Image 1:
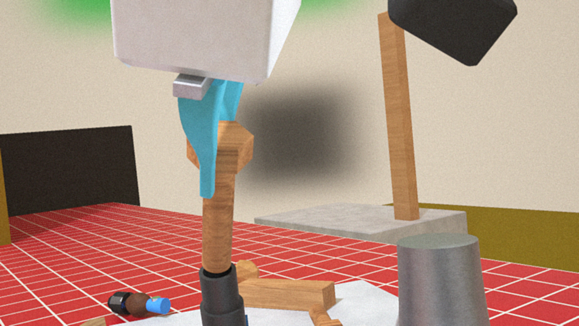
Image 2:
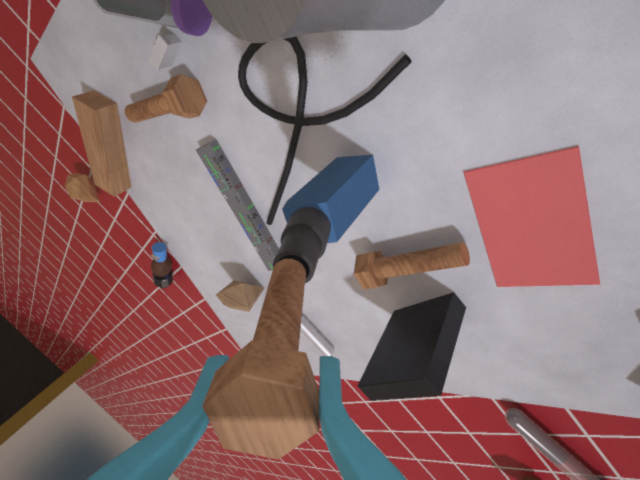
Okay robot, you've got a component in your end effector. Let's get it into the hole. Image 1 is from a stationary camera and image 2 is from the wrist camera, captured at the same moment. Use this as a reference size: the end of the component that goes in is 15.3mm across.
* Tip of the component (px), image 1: [216, 262]
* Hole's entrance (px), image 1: [217, 270]
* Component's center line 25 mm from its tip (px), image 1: [217, 225]
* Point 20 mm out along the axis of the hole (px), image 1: [213, 237]
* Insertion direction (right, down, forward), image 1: [0.06, 0.93, 0.37]
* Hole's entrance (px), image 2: [293, 268]
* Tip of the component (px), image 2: [289, 273]
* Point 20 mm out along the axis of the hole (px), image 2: [282, 297]
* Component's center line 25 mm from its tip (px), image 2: [283, 304]
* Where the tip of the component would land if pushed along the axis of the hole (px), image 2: [291, 268]
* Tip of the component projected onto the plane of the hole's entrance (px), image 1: [217, 269]
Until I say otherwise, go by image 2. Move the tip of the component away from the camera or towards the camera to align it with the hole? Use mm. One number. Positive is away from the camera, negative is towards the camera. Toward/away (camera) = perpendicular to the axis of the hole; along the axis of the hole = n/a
-0.7
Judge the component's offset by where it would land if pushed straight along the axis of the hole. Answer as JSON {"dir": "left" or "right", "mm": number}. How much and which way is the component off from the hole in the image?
{"dir": "left", "mm": 1.0}
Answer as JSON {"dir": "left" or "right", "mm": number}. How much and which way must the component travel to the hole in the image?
{"dir": "right", "mm": 1.0}
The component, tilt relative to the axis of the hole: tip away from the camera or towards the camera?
Away
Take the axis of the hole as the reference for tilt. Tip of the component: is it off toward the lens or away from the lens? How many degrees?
Away from the lens, 13°
